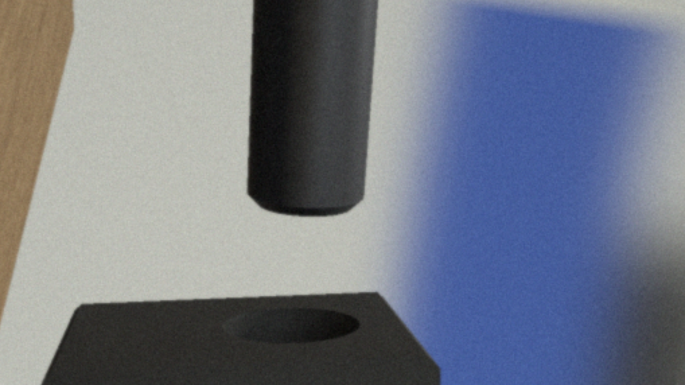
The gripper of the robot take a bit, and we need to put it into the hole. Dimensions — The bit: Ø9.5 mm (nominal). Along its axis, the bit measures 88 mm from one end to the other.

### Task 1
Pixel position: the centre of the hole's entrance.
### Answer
[291, 324]
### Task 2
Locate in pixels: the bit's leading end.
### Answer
[304, 205]
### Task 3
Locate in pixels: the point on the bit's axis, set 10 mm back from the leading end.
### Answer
[311, 80]
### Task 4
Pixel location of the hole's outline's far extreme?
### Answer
[291, 307]
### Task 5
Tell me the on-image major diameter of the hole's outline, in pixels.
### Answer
137 px
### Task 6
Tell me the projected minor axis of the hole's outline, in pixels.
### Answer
35 px
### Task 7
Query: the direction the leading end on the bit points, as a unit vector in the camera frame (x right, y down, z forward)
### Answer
[-0.03, 0.94, 0.34]
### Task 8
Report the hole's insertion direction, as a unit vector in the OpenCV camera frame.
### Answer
[0.03, 0.97, 0.25]
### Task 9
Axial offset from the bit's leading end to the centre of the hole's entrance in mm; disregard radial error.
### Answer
10.8 mm
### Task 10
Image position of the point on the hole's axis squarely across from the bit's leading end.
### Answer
[288, 200]
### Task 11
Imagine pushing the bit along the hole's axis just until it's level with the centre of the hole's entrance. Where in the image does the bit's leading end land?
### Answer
[306, 333]
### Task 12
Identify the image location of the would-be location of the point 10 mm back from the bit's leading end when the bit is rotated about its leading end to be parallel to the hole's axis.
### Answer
[302, 79]
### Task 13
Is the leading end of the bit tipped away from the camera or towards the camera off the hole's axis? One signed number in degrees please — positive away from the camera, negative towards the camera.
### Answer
+5
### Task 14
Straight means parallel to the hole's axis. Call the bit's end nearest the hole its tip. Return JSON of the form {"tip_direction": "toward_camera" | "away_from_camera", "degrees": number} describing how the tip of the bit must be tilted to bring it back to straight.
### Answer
{"tip_direction": "toward_camera", "degrees": 5}
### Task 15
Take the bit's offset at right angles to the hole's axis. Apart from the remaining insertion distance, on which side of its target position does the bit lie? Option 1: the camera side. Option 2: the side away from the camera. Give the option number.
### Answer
1
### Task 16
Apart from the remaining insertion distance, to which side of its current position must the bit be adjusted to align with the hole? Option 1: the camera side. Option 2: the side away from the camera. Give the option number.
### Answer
2
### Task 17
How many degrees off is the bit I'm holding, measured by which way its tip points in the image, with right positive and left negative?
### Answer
-4°
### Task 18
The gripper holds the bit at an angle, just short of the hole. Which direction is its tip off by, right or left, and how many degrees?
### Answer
Left, 4 degrees
